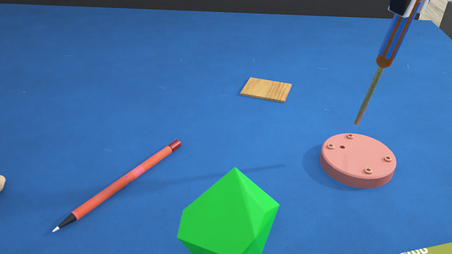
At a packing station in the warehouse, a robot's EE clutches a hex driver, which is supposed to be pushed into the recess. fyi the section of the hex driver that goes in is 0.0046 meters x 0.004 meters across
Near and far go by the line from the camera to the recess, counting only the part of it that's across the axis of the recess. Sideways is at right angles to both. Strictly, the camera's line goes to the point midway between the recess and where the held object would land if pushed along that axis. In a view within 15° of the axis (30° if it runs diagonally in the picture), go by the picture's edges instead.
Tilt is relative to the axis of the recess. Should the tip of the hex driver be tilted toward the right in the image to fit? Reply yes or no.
yes

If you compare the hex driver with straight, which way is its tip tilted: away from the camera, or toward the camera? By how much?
Away from the camera, 4 degrees

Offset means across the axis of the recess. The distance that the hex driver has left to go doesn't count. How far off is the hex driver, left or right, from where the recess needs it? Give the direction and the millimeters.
6.8 mm right
